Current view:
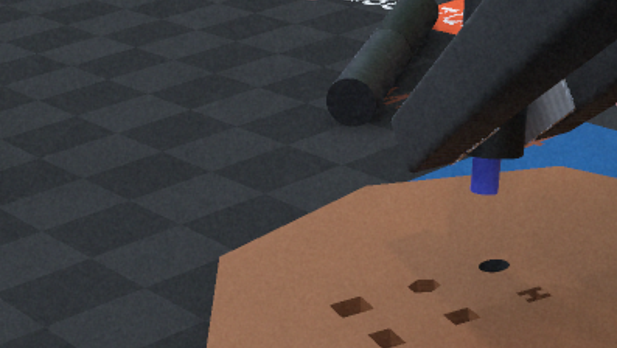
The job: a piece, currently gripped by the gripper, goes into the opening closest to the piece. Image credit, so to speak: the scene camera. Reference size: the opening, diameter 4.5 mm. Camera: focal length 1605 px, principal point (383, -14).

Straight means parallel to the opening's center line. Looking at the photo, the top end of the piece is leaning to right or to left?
right
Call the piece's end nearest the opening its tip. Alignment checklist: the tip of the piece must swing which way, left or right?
right
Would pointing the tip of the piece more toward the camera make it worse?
Yes
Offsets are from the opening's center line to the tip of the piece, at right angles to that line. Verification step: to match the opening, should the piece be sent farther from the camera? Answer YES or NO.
YES
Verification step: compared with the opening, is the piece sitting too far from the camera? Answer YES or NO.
NO
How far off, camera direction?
2 mm too close to the camera.
